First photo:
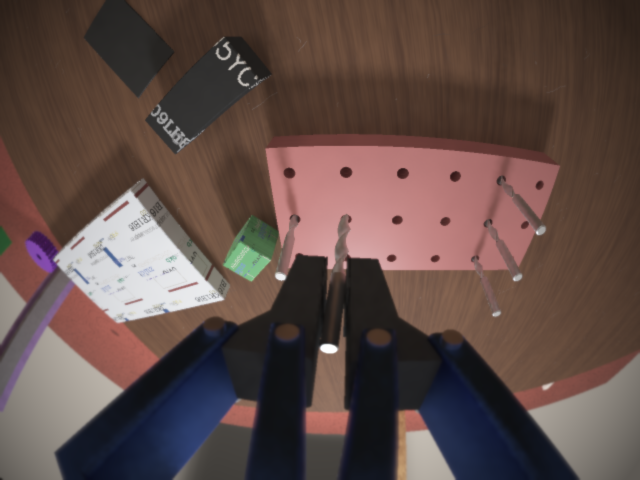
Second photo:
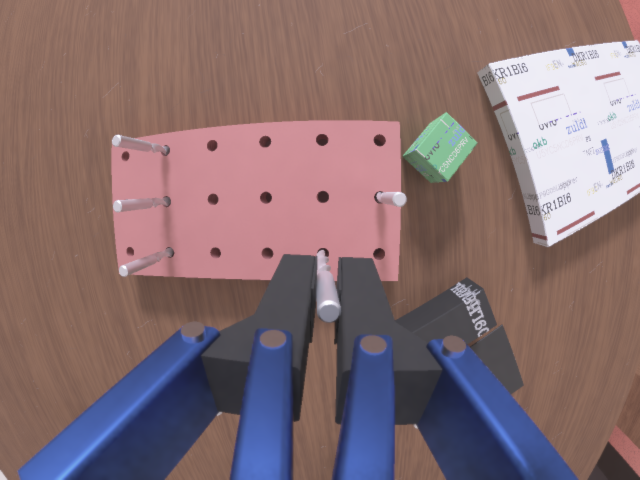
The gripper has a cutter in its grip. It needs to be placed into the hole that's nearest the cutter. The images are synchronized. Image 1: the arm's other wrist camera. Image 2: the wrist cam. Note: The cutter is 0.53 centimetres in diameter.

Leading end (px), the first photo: (345, 218)
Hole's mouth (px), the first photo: (346, 172)
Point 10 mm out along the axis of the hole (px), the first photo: (346, 181)
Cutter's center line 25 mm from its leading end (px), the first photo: (340, 258)
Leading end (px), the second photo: (321, 256)
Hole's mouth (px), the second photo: (323, 253)
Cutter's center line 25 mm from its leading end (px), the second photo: (323, 271)
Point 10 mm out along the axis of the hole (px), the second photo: (322, 257)
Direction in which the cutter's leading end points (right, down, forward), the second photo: [0.04, -0.17, 0.98]
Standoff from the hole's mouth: 33 mm
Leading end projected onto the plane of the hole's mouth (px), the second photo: (323, 242)
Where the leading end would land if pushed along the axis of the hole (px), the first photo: (345, 182)
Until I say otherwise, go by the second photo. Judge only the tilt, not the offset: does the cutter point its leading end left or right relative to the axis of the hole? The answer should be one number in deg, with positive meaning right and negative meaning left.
-3
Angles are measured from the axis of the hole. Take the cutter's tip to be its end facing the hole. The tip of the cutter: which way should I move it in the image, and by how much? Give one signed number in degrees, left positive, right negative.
-3°
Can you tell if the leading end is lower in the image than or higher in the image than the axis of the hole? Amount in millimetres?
6 mm higher
